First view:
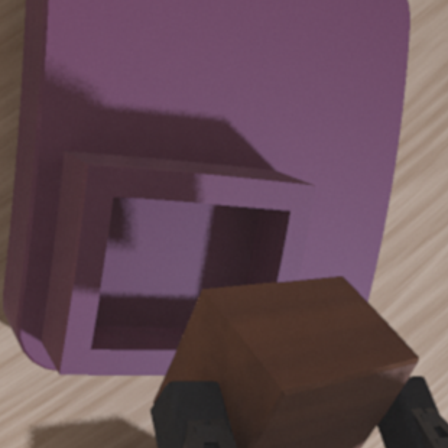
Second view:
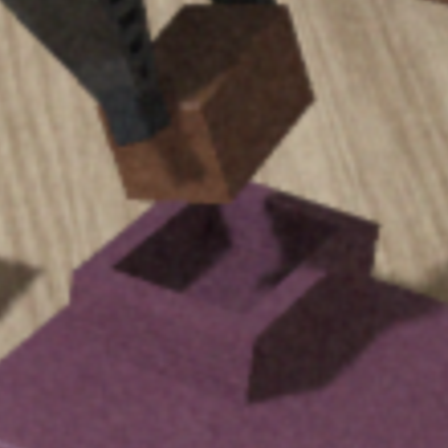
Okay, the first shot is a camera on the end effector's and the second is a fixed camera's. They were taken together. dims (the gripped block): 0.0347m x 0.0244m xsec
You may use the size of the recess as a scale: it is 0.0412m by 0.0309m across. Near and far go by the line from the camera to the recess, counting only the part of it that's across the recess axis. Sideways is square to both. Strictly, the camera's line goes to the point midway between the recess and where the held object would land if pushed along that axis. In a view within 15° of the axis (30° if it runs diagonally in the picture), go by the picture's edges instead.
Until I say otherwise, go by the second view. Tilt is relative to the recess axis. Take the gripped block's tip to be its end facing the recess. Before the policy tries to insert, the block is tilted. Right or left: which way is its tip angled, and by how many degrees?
Right, 21 degrees

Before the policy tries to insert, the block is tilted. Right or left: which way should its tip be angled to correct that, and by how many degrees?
Left, 21 degrees

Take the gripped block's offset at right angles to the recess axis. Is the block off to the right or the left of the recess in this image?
The left
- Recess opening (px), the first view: [195, 279]
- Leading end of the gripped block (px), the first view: [250, 336]
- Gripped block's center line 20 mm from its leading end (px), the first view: [313, 417]
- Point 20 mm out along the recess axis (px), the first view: [242, 316]
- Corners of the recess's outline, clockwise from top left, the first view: [113, 196], [290, 210], [261, 350], [90, 349]
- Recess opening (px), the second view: [227, 247]
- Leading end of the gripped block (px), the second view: [222, 152]
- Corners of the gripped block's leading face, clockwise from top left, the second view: [213, 102], [312, 103], [231, 204], [131, 200]
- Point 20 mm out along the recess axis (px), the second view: [237, 161]
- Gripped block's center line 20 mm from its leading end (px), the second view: [195, 67]
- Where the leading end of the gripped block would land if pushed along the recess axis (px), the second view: [210, 246]
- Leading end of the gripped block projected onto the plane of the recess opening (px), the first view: [199, 293]

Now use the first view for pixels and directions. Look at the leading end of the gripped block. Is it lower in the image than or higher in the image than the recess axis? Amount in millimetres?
Lower, 1.7 mm
